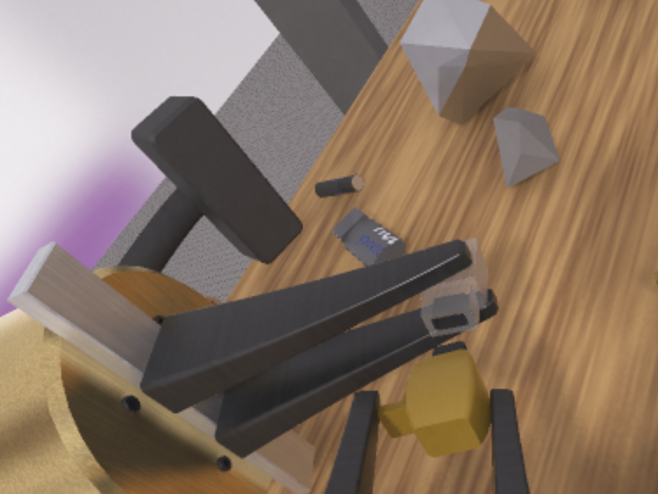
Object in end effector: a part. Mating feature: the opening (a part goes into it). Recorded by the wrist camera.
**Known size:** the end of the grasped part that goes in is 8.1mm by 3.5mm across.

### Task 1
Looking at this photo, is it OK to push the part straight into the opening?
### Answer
No. Tilt the part's rear end 2.1 deg to the left and 6.7 deg further from the camera, pivoting on its tip. Move the part 1 mm to the left and 2 mm nearer to the camera. Then push it straight in.

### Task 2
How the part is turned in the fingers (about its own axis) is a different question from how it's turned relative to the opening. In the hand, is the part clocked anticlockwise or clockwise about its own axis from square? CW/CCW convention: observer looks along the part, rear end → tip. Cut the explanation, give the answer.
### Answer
Anticlockwise

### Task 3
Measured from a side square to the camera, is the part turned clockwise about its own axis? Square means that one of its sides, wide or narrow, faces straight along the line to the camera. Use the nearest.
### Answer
No

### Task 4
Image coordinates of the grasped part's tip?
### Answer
[450, 348]

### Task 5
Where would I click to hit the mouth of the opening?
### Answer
[449, 322]

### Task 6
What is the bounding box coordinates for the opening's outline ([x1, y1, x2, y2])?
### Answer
[430, 313, 469, 330]

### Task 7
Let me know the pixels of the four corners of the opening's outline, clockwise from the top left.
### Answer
[430, 319], [464, 313], [469, 324], [435, 330]

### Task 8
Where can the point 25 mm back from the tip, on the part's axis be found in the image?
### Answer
[448, 426]

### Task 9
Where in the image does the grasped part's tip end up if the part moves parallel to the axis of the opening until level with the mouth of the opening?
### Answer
[452, 326]
